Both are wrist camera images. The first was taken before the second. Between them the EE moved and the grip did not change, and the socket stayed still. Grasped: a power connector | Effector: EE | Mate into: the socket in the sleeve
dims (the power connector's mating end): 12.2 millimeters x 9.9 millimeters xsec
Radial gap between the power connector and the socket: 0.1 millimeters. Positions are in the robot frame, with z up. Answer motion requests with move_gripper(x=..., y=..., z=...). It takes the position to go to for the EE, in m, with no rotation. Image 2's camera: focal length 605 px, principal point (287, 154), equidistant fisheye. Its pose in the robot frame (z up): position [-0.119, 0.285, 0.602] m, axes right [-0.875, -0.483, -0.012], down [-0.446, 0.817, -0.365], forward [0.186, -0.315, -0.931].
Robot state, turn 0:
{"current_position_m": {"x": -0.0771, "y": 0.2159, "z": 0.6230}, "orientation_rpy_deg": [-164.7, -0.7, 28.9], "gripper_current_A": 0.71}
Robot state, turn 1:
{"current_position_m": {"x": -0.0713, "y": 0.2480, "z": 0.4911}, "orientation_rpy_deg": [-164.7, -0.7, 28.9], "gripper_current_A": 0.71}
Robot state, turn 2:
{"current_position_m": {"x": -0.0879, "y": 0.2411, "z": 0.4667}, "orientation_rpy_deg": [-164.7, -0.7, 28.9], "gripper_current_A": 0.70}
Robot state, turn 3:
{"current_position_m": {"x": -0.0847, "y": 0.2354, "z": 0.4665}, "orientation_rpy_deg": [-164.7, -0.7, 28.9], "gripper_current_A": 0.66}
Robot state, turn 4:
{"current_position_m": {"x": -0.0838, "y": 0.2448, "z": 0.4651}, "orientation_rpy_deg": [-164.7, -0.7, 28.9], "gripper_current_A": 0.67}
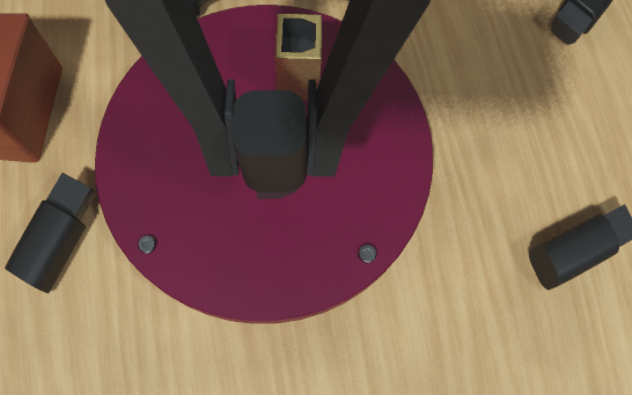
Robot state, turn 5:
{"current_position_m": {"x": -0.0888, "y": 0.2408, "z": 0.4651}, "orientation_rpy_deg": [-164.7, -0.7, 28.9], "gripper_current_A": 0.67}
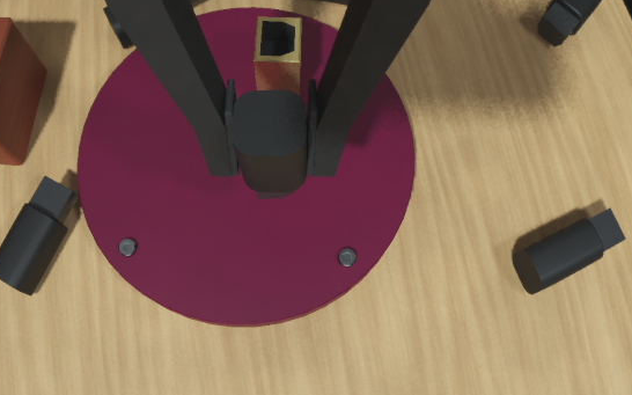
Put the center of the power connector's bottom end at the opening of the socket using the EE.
move_gripper(x=-0.0672, y=0.2017, z=0.4633)

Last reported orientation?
[-164.7, -0.7, 28.9]
